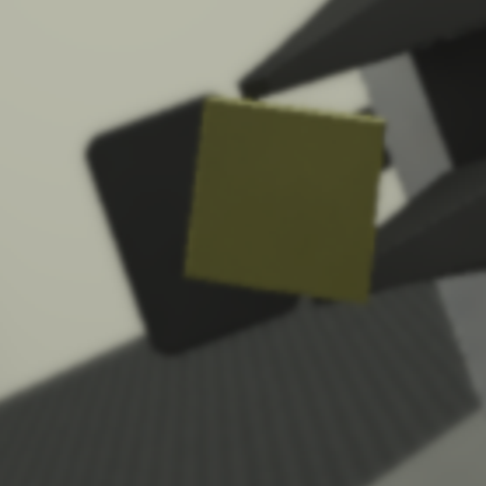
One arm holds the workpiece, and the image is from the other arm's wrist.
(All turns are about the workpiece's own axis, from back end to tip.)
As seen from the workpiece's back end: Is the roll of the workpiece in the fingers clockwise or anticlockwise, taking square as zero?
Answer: anticlockwise
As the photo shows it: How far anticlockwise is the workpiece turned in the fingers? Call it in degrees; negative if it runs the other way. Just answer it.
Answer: -26
